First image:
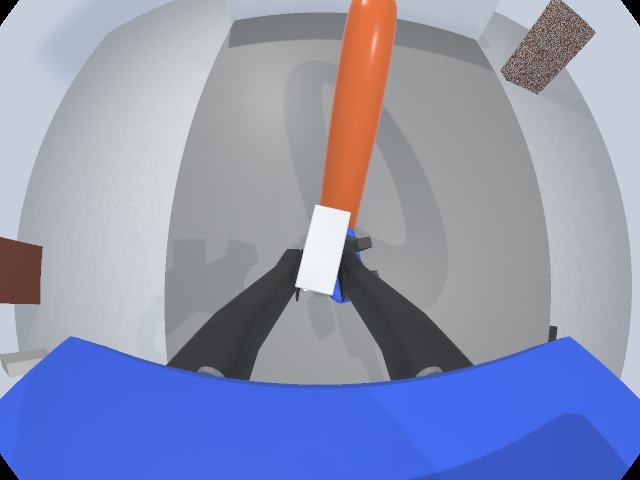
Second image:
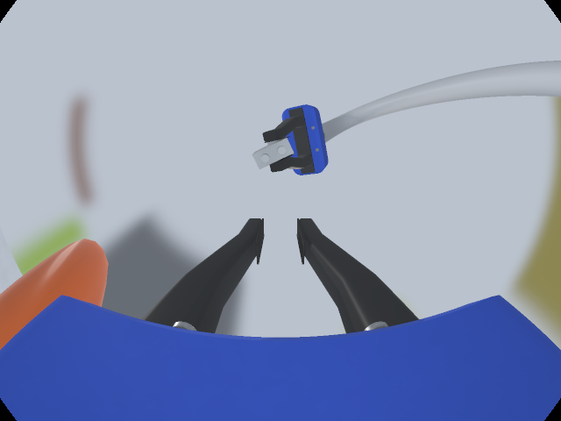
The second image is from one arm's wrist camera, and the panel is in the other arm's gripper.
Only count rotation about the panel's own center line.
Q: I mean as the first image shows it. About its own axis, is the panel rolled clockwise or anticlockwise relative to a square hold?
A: clockwise

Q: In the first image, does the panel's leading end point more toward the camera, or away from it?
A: away
